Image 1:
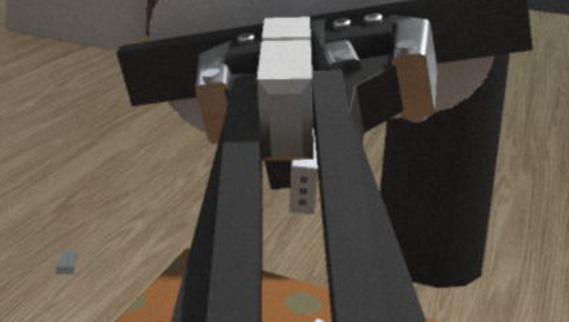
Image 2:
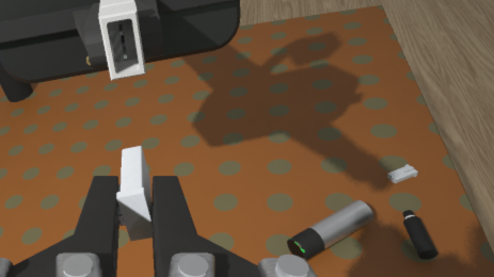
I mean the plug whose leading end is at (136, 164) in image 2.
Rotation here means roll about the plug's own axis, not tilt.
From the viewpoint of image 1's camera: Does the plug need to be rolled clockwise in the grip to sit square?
no

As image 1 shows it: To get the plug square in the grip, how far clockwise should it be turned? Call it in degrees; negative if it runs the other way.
-13

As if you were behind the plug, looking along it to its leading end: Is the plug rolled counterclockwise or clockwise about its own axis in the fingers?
counterclockwise
